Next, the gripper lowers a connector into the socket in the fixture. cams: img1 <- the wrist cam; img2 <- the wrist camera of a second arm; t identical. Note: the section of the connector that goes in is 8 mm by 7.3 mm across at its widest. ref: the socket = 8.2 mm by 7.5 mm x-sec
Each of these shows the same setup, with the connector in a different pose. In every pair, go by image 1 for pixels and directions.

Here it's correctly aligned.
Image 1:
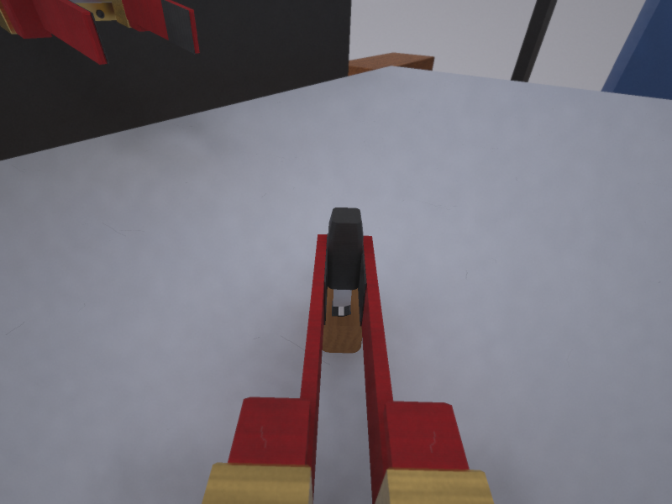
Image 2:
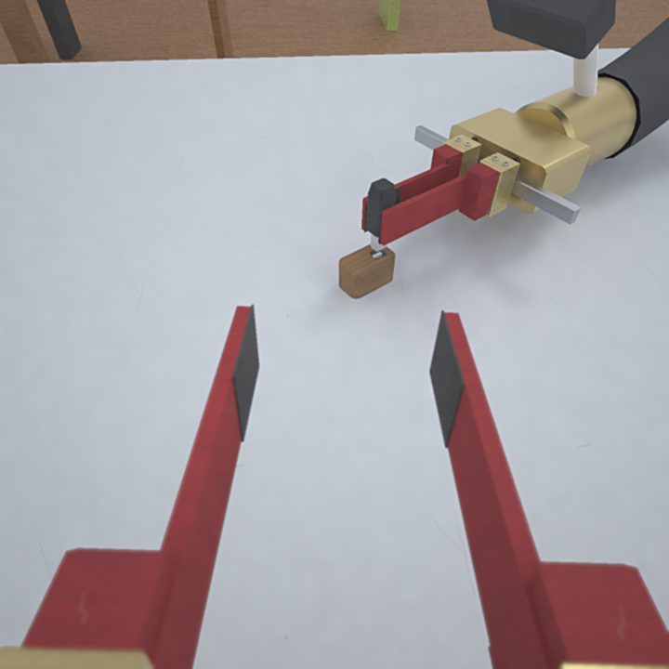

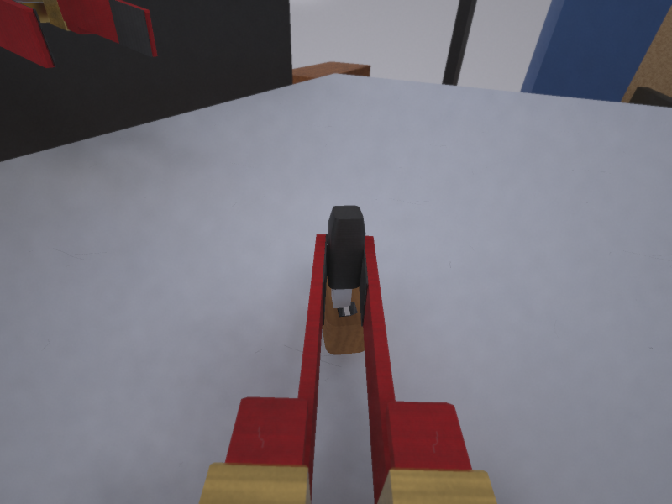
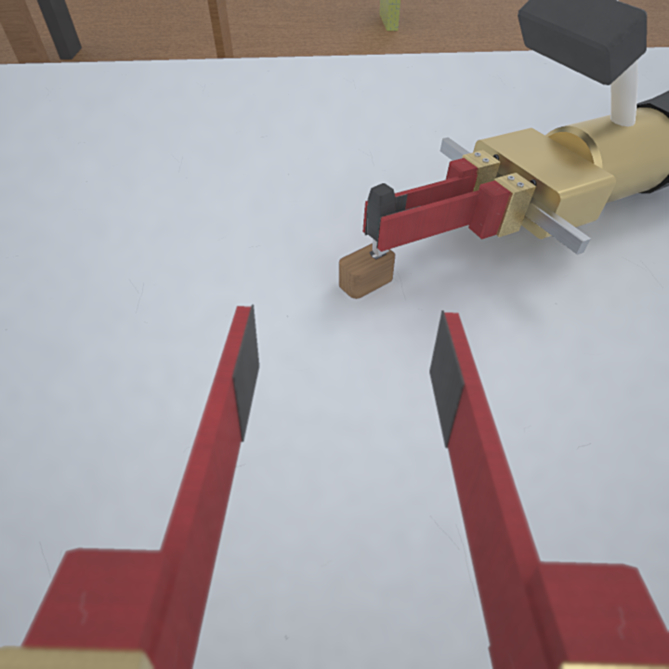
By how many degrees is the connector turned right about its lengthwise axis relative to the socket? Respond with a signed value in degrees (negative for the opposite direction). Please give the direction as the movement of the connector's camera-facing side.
-2
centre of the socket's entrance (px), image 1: (346, 308)

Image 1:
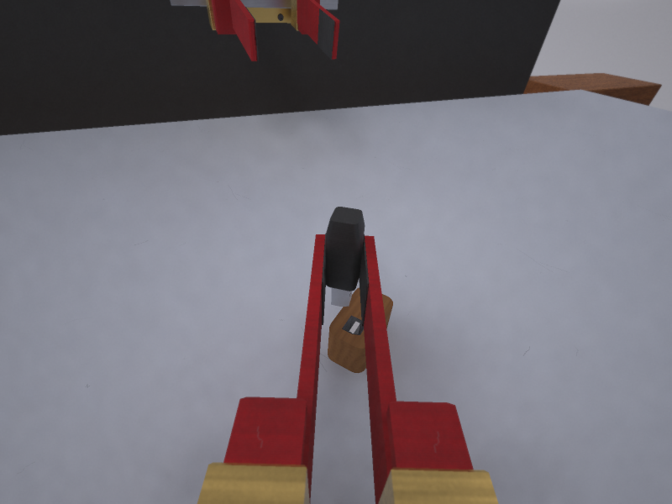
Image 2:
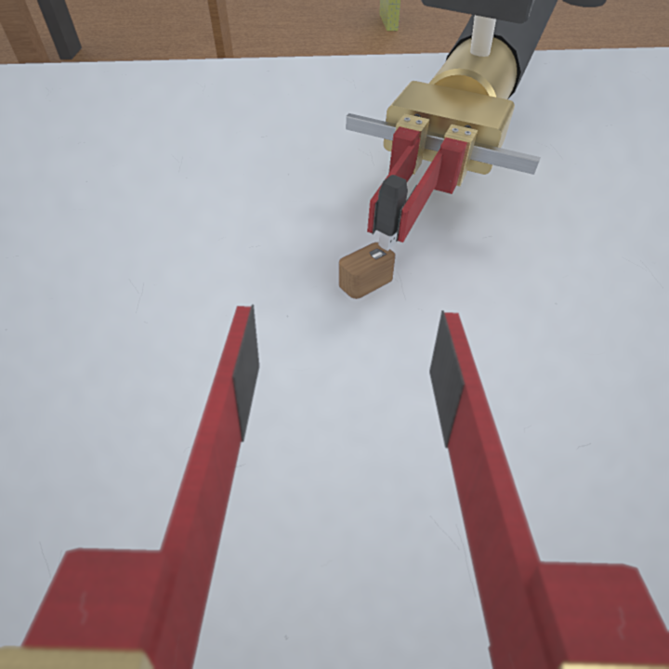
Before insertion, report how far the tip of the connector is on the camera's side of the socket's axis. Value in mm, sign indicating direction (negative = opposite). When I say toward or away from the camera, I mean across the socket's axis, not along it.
-3.5
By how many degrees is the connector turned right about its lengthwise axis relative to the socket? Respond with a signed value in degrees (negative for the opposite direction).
15
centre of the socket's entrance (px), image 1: (354, 326)
